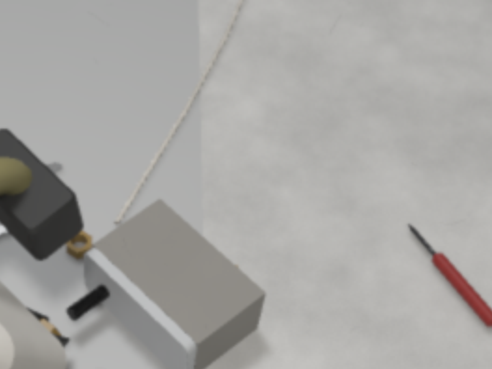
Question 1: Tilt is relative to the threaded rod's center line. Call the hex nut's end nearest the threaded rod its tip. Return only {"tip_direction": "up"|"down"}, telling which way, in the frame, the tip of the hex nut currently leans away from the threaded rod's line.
{"tip_direction": "up"}

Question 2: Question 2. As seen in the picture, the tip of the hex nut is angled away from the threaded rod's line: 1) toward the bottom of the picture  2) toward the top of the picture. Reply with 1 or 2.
2
